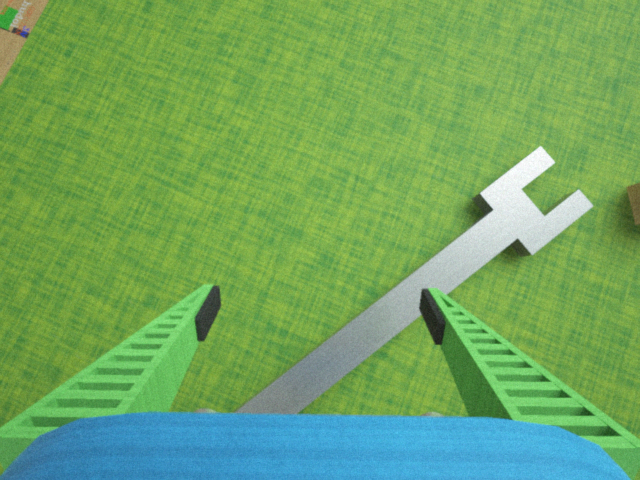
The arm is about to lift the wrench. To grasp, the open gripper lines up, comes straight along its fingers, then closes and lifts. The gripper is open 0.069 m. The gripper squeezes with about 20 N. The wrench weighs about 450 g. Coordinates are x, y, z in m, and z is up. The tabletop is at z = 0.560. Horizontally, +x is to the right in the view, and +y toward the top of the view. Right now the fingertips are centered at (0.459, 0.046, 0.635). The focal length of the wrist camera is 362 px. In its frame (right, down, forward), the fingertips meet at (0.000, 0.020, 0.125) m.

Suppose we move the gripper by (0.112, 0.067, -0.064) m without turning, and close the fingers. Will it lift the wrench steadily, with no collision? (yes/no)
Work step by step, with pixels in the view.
Open fingertips: (461, 170) and (587, 172)
Their height above the table: 0.011 m
Way in: clear.
The fingers overlap it by 0.002 m from their tips.
They meet a corner or a slope.
That's too steep for friction to hold.
Answer: no
